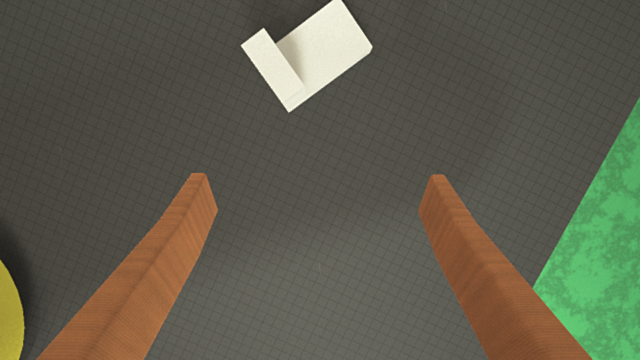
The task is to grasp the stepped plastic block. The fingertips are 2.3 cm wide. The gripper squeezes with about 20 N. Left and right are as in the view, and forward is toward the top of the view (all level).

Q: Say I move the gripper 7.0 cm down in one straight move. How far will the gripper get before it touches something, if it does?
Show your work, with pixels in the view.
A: Path of the gripper's tip: [318, 194] to [318, 179]
Height above the table: 10.3 cm to 3.3 cm
Nothing is in the way.
Answer: All the way
